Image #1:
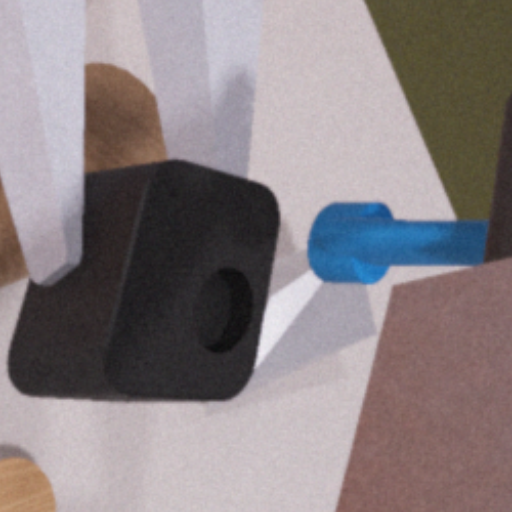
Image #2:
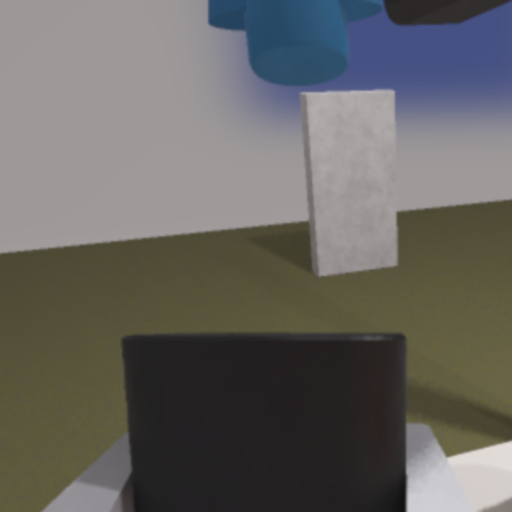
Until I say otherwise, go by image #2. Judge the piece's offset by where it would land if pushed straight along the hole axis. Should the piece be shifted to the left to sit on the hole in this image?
Yes
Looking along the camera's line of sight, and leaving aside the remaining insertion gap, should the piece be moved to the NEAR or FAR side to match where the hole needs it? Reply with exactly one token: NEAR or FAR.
FAR
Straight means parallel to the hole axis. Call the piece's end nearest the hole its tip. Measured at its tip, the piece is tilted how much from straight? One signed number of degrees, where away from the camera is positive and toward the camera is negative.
-5°
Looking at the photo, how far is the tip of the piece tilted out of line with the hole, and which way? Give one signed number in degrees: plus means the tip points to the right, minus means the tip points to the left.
4°
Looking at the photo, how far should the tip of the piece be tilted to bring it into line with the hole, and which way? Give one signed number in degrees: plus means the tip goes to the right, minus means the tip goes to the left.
-4°
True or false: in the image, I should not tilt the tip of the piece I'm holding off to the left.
False
